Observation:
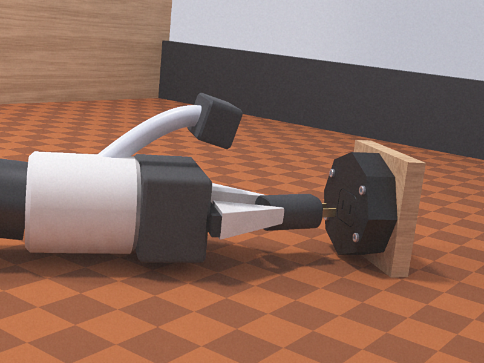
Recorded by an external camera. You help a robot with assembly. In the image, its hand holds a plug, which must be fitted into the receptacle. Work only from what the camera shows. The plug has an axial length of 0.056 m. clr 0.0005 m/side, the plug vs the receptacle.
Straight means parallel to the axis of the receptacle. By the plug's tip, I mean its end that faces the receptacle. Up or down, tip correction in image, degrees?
Down 3°
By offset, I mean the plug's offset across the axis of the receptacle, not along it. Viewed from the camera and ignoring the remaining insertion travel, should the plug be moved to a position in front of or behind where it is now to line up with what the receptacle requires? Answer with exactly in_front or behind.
in_front
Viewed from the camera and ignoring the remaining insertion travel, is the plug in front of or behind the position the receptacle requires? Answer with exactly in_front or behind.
behind
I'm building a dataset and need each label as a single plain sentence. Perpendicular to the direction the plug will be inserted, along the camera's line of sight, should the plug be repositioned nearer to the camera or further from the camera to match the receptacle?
It should be repositioned nearer to the camera.
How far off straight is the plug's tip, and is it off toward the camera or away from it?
10°, away from the camera
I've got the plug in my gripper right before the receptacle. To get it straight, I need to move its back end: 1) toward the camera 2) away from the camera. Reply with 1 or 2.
2
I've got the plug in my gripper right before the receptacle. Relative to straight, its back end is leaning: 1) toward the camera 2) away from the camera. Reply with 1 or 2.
1
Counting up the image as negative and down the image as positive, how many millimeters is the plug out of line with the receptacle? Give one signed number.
+2.1 mm
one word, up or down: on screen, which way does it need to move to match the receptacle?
up
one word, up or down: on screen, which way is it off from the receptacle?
down
